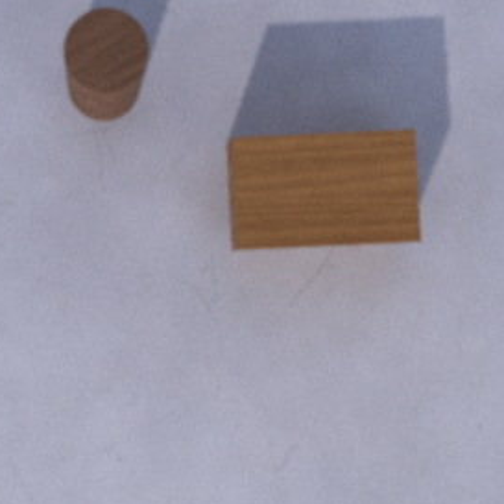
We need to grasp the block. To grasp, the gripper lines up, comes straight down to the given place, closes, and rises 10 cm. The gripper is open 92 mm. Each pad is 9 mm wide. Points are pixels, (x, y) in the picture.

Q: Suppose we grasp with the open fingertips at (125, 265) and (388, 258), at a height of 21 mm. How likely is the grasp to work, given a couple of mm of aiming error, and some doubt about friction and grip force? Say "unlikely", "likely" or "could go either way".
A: unlikely
